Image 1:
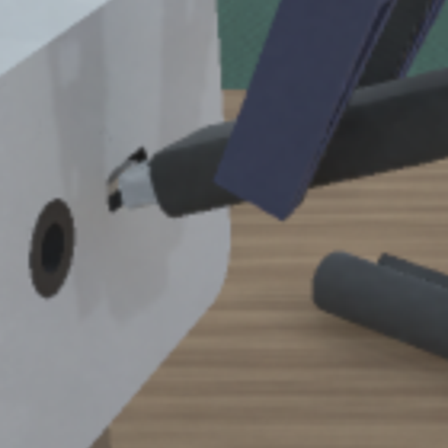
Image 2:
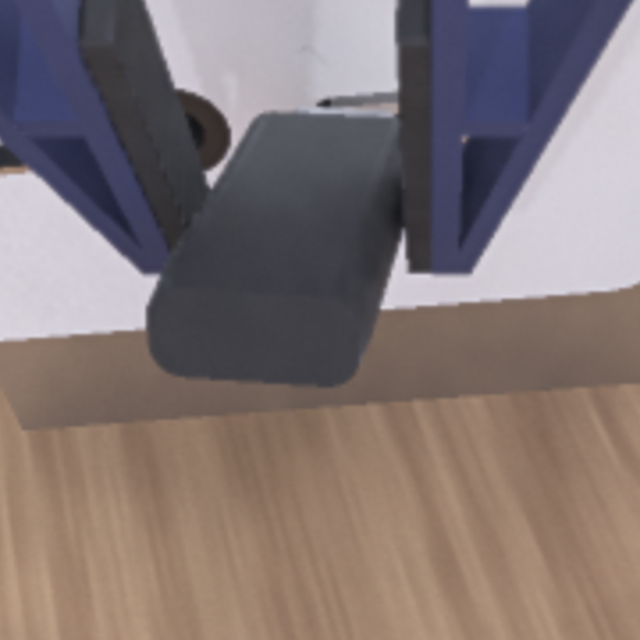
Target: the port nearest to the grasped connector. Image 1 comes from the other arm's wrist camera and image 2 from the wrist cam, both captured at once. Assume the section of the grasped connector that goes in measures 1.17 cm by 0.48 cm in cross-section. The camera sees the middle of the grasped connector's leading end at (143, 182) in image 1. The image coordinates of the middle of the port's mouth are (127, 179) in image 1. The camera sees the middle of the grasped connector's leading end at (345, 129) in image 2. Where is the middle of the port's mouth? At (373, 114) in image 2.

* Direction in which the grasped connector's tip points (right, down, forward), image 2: [0.10, -0.57, 0.82]
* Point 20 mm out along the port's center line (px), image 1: (273, 194)
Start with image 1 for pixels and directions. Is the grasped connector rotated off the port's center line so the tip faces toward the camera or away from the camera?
Away
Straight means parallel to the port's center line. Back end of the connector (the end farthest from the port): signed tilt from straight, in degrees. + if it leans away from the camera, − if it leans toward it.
-12°
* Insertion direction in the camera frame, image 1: [-0.92, -0.05, 0.39]
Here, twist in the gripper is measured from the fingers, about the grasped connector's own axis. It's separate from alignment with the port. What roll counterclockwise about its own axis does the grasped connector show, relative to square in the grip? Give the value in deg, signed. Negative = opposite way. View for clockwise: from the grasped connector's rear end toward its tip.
-1
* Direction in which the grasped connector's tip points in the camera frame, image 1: [-0.82, 0.24, 0.52]
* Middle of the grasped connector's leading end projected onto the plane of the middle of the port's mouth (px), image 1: (118, 179)
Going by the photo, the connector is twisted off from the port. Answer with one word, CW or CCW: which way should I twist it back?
CCW
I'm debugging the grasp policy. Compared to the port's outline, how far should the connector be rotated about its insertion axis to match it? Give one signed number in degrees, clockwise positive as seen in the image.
-6°
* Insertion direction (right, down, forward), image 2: [0.00, -0.80, 0.60]
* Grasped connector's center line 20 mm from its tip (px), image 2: (313, 201)
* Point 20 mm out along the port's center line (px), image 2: (368, 240)
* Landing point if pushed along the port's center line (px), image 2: (346, 108)
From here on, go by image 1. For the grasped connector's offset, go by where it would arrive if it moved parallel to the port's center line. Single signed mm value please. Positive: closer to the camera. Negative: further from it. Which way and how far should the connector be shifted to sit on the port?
-3.0
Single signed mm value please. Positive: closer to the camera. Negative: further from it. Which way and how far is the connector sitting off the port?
3.0
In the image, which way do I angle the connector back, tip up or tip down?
Tip up
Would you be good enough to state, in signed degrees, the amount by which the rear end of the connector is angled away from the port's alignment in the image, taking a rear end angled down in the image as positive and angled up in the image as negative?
-15°
